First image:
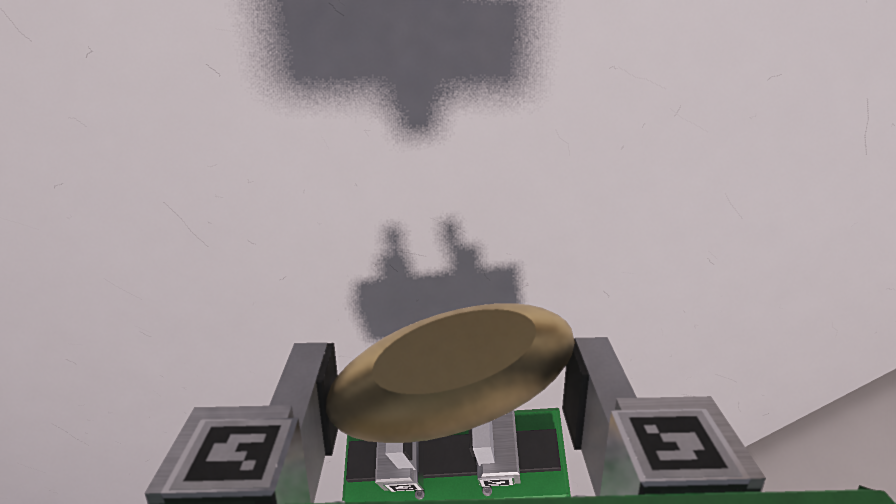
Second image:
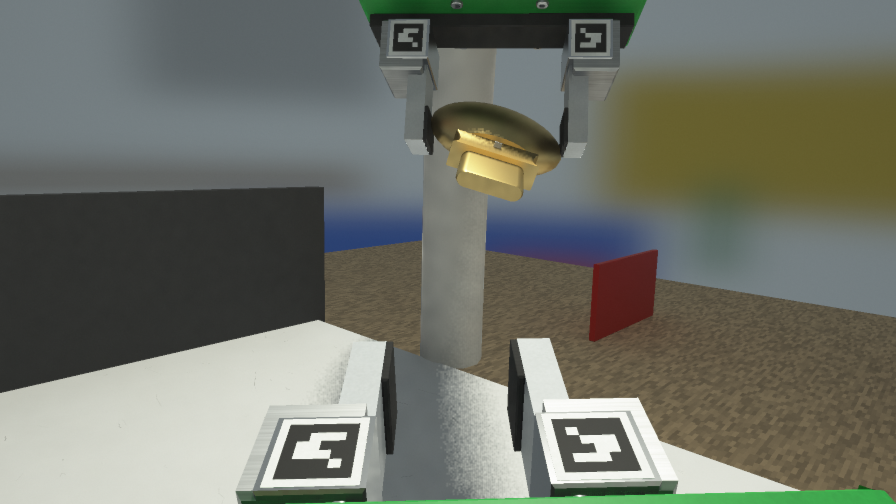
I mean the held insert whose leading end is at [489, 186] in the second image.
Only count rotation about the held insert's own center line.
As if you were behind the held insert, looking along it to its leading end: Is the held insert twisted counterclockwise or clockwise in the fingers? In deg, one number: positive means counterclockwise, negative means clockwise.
17

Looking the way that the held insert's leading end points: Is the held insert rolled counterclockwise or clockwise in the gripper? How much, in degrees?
17 degrees counterclockwise

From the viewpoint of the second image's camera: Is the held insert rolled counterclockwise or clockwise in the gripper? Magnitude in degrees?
17 degrees clockwise

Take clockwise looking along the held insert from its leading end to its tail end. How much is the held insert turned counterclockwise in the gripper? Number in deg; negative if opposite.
-17

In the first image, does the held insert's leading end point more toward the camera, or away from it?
away
